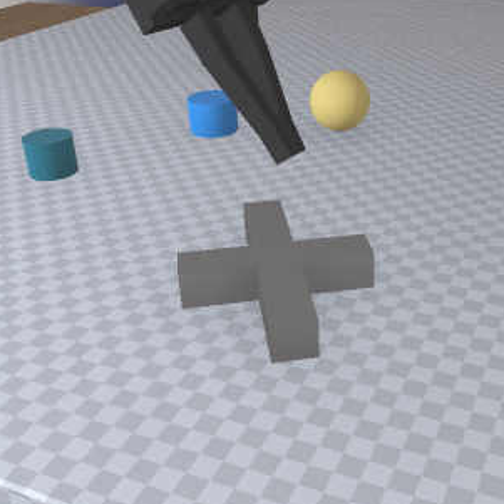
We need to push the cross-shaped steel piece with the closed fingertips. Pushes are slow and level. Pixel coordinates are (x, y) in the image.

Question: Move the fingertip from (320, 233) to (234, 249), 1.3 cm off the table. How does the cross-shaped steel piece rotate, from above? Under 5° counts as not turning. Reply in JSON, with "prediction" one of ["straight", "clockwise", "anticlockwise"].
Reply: {"prediction": "anticlockwise"}
